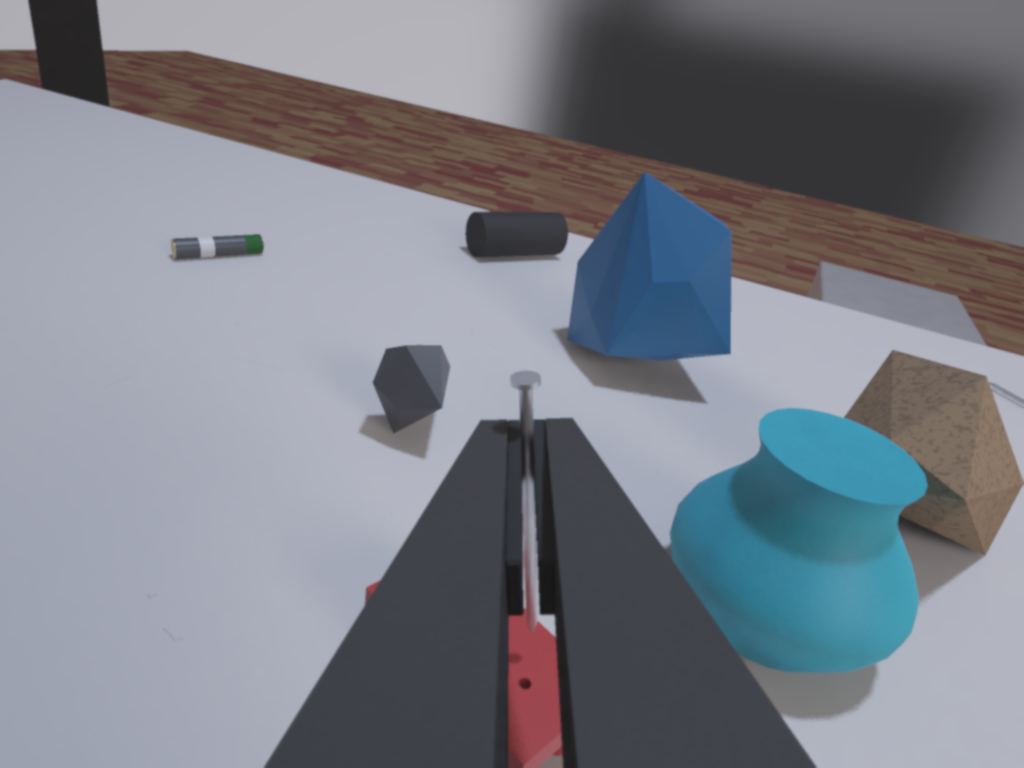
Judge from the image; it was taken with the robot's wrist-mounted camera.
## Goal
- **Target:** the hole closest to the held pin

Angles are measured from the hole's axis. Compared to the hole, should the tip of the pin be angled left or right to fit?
Left.
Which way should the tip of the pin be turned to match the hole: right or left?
Left
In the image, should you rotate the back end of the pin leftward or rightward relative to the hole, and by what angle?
Rightward, 11.0°
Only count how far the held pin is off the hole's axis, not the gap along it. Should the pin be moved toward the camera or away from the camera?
toward the camera
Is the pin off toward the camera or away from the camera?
away from the camera
